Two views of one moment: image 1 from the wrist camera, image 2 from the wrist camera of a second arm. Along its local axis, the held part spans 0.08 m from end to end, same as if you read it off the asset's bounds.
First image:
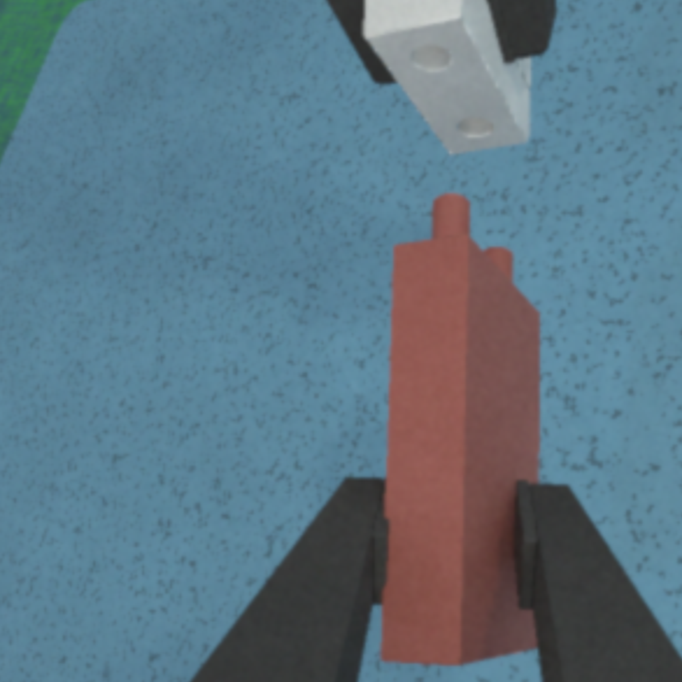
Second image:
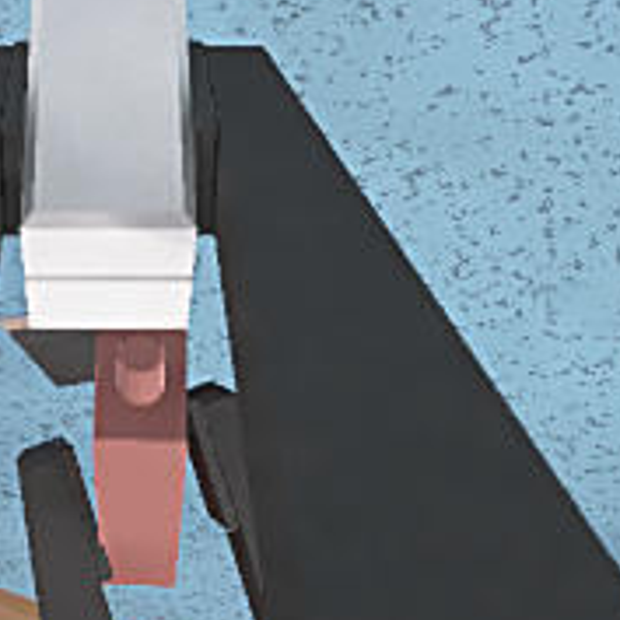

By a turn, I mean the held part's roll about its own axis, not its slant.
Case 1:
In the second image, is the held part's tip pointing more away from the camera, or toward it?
Toward
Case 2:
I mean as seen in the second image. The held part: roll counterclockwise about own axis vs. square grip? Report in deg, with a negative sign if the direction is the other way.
-22.7
